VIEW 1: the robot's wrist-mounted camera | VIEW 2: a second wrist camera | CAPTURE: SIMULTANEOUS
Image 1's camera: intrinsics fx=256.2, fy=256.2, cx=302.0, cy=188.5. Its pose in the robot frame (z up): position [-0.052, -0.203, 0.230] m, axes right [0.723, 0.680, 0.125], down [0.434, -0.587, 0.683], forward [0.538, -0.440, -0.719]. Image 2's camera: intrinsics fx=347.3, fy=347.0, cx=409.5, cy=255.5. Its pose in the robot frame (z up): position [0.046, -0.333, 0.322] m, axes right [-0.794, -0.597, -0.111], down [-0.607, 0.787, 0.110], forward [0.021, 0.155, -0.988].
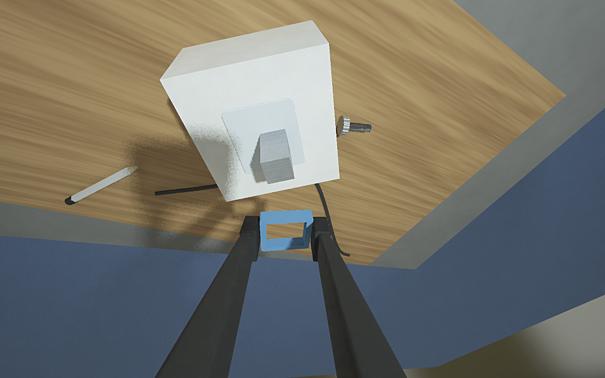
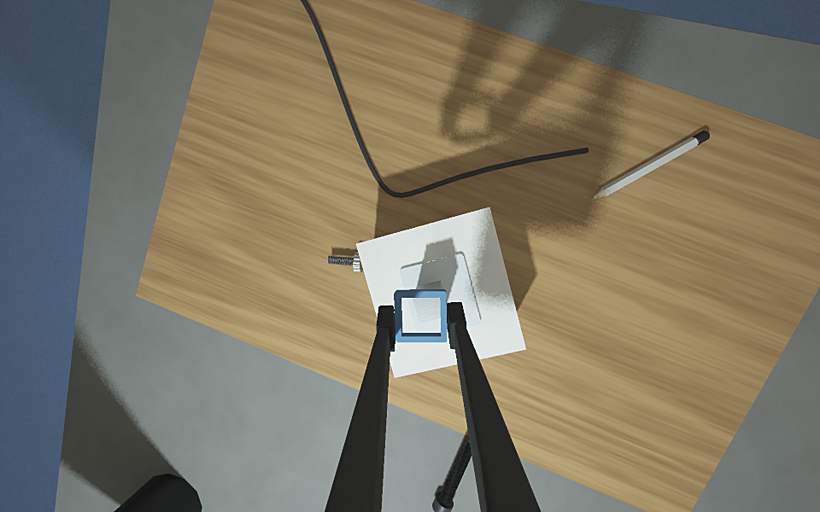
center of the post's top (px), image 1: [278, 171]
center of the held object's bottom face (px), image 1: [285, 226]
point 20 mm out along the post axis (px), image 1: [280, 192]
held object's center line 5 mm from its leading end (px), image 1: [286, 234]
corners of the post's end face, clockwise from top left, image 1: [260, 163], [289, 157], [294, 178], [267, 184]
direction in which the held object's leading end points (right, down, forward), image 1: [-0.12, -0.68, 0.72]
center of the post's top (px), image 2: [429, 306]
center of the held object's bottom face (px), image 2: [421, 314]
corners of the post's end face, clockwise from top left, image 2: [411, 296], [439, 290], [446, 317], [419, 323]
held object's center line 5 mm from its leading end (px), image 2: [420, 316]
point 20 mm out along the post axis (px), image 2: [427, 315]
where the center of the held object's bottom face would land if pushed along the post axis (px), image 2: [426, 297]
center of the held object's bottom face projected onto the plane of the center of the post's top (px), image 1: [280, 178]
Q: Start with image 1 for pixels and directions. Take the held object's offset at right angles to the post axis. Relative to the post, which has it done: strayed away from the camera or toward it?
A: away
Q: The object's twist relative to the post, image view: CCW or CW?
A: CW
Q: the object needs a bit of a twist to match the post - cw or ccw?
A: ccw
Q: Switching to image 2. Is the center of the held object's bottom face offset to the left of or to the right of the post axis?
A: left
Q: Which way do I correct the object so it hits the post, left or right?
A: right
